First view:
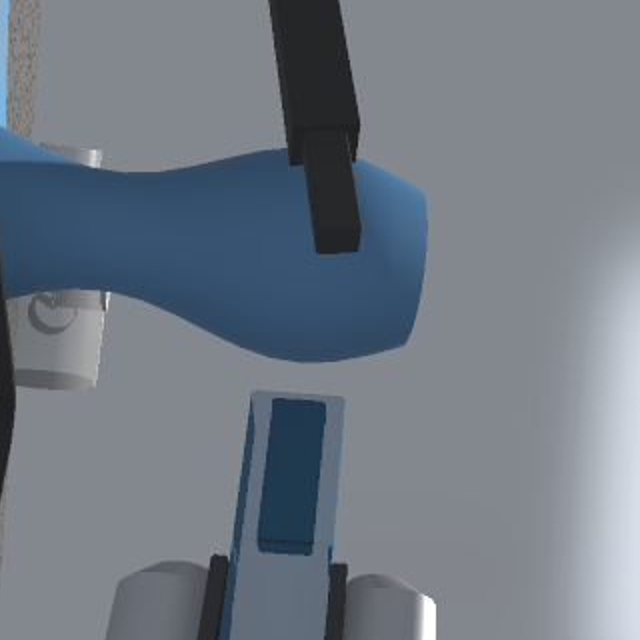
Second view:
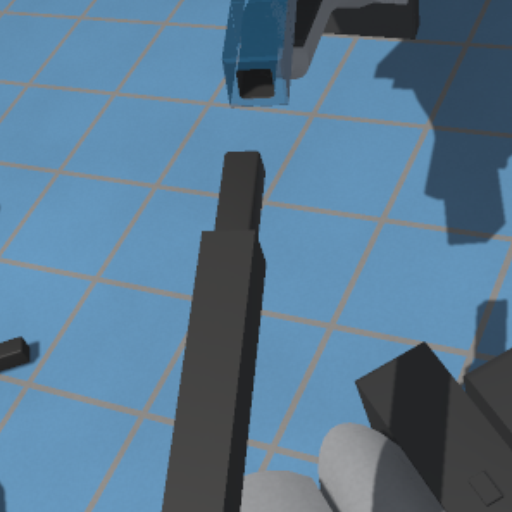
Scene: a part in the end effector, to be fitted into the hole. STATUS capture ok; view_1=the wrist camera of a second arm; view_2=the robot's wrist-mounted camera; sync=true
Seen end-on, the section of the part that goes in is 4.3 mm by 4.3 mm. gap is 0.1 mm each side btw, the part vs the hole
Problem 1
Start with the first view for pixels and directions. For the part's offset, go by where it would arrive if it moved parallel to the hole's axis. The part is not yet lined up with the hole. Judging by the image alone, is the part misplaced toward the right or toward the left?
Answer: Toward the right
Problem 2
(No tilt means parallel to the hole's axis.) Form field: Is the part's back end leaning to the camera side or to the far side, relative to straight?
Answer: The back end leans 3° to the far side.
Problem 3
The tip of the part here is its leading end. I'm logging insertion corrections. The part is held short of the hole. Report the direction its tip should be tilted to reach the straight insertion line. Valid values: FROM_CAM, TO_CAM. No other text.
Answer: FROM_CAM
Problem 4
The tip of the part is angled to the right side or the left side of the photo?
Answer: It is angled to the right side.
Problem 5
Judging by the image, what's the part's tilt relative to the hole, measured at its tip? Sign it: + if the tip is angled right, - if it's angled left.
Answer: 11°
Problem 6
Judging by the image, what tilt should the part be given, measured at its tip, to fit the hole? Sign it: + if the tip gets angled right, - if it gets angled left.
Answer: -11°
